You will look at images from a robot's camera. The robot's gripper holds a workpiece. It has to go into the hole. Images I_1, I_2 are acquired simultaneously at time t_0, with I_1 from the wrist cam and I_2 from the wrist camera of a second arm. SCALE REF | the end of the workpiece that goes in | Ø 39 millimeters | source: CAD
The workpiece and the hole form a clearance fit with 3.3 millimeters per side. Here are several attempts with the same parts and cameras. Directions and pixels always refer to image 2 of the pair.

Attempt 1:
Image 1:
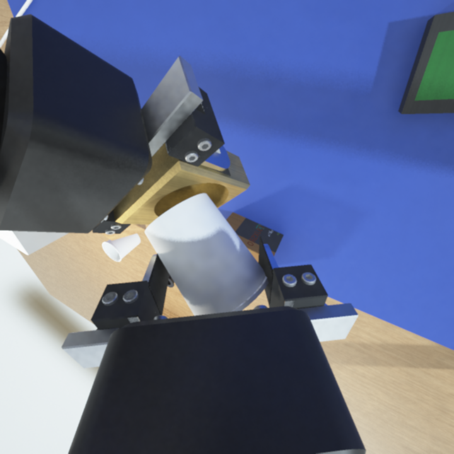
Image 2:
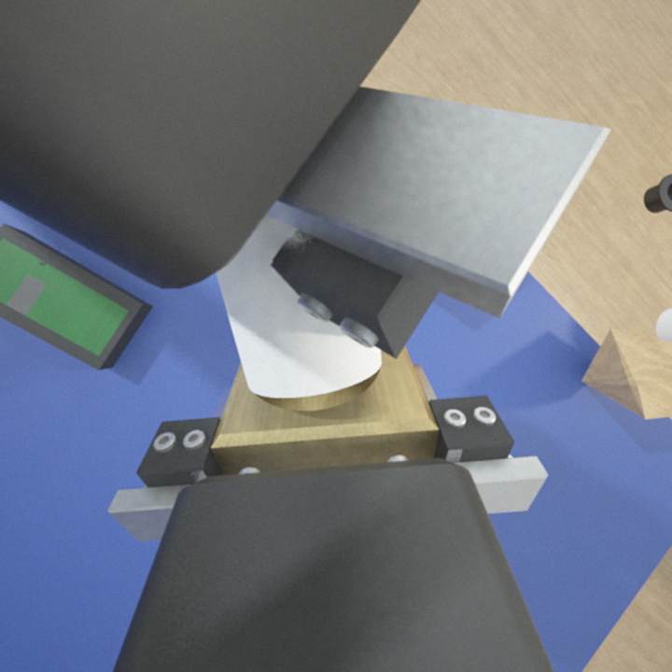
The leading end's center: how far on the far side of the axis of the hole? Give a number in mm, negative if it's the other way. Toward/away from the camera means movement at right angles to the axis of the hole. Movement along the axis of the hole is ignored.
-13

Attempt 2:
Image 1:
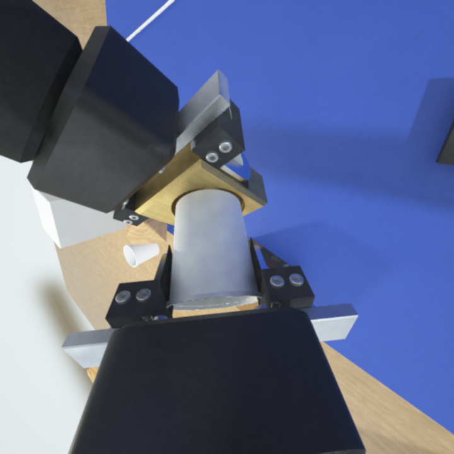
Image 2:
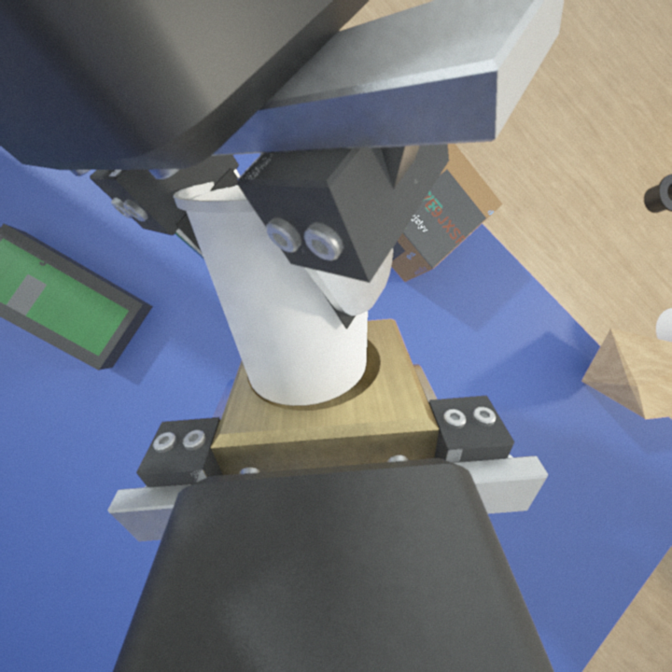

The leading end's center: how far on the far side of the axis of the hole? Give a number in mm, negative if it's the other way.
-2

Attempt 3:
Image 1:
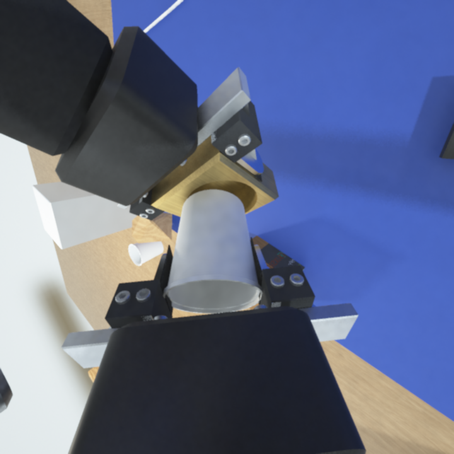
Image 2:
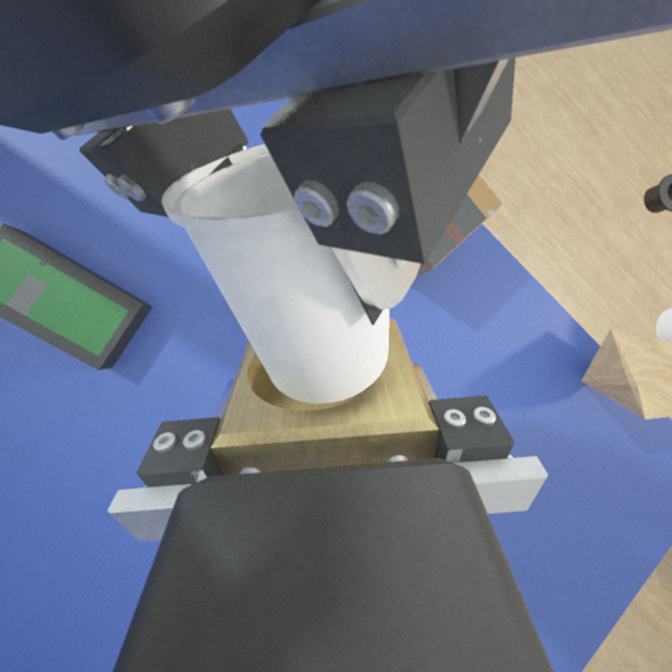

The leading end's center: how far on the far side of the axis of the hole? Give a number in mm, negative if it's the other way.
-4

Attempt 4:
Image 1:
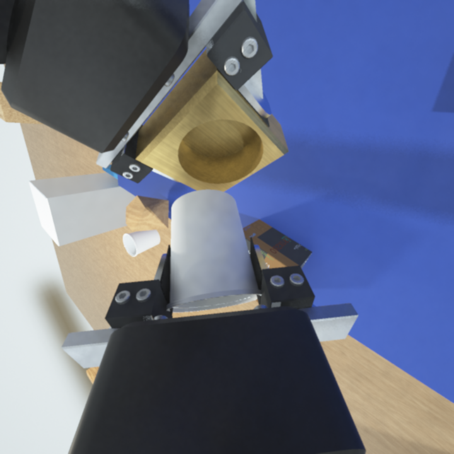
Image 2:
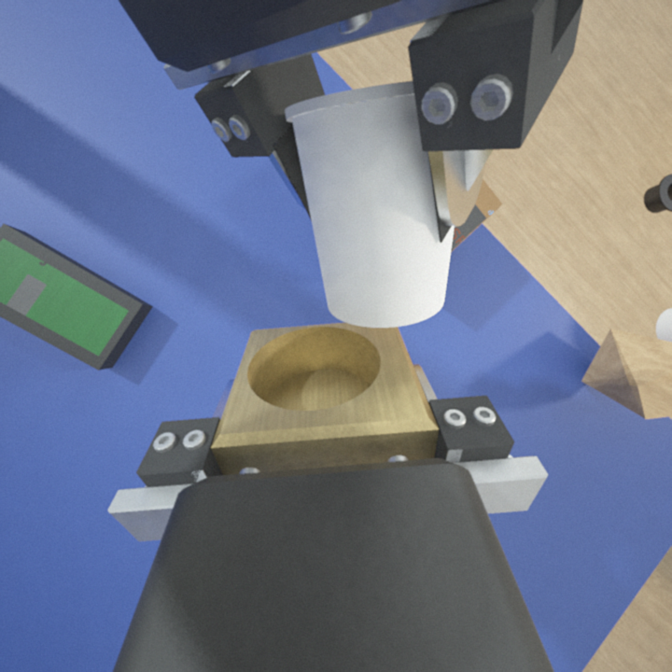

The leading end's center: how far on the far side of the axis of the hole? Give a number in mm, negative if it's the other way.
12

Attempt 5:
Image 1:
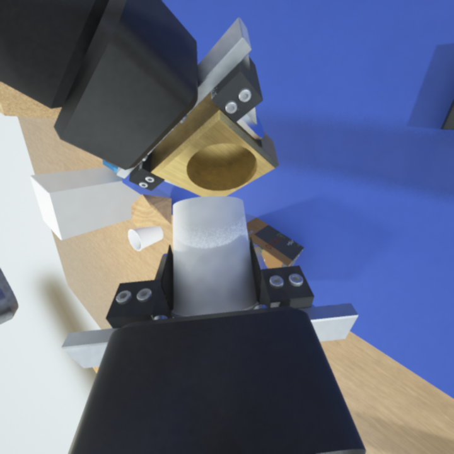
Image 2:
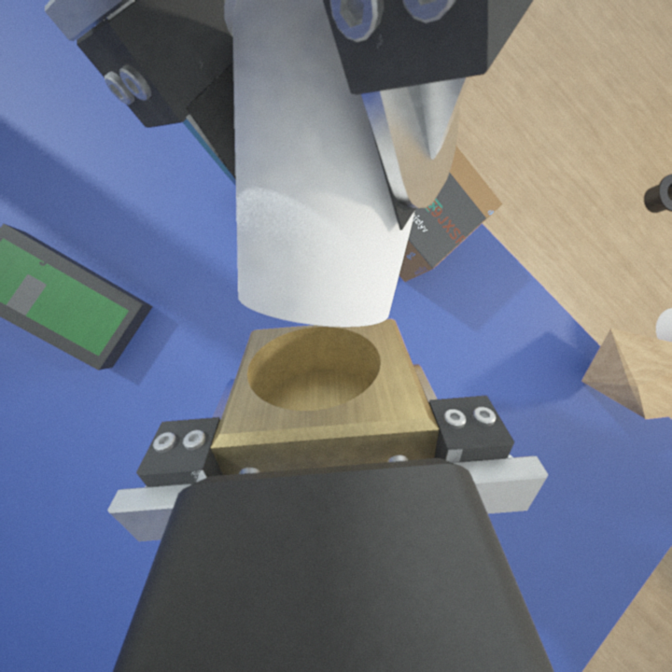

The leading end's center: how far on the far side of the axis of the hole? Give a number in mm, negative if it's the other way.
-12
